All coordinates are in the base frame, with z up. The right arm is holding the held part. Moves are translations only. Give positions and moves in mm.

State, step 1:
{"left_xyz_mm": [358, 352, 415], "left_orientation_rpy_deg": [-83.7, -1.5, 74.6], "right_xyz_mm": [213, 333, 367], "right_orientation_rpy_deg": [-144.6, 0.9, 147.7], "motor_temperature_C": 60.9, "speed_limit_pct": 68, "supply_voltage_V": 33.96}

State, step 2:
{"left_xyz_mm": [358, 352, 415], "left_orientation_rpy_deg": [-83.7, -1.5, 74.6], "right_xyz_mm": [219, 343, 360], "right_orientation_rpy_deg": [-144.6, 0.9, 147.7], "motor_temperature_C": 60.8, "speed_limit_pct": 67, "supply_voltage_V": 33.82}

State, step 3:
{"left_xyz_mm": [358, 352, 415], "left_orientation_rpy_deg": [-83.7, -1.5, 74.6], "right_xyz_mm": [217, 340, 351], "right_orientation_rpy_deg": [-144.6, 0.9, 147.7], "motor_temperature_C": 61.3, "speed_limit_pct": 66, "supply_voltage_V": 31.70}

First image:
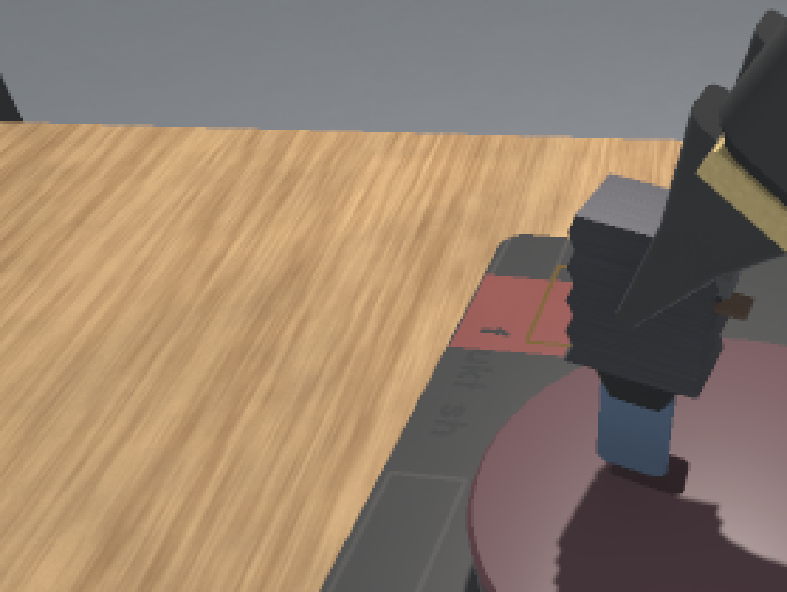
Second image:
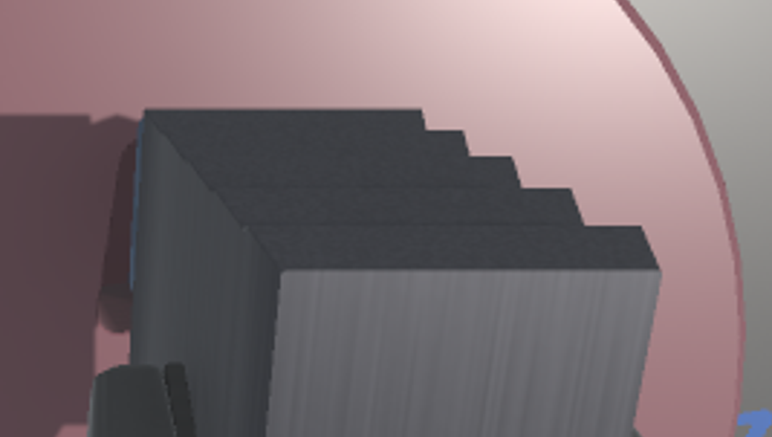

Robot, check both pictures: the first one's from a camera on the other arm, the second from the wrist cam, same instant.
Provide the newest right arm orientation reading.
[-144.6, 0.9, 147.7]
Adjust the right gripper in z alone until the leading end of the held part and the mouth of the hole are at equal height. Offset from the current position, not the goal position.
[0, 0, -2]
